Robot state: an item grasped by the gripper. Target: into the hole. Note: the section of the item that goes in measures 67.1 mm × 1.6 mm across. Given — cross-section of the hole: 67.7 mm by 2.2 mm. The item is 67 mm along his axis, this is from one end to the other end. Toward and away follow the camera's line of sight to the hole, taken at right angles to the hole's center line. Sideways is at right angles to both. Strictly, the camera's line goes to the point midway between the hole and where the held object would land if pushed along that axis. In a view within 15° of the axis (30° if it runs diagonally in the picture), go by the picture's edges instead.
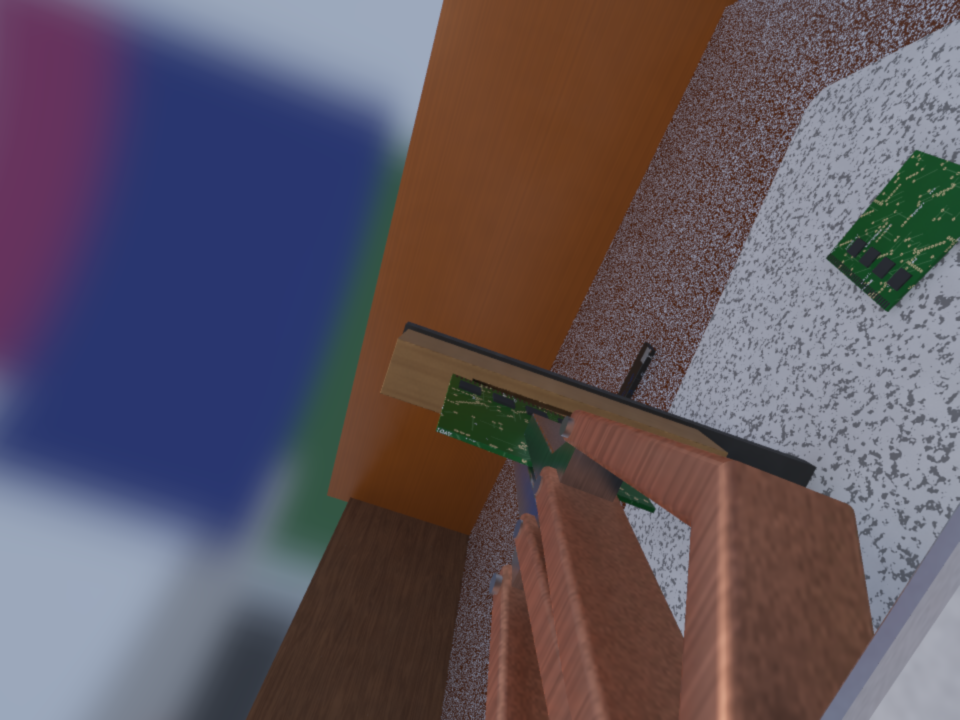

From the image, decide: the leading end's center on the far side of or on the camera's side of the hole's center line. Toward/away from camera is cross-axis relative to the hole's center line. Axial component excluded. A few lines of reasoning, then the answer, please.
Leading end at (526, 403), hole at (544, 405)
Gap along the axis ≈ 10.9 mm
Pushed straight in, it lands at (524, 396)
Its miss has a component of 15.7 px towards the camera
Scale that way ≈ 2.16 px/mm
Offset = 15.7 / 2.16 = 7.3 mm
Final answer: Camera's side

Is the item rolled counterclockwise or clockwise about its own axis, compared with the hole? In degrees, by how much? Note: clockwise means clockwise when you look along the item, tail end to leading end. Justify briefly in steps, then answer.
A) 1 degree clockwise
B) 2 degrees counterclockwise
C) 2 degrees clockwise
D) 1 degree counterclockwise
Across its leading end, its midline runs from (455, 375) to (596, 430)
Matched to the hole, that would run from (454, 378) to (597, 428)
So it's rolled about 2° clockwise
Final answer: C
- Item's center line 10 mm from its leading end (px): (528, 410)
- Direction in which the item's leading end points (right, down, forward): [0.01, -0.20, 0.98]
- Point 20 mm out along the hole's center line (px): (550, 420)
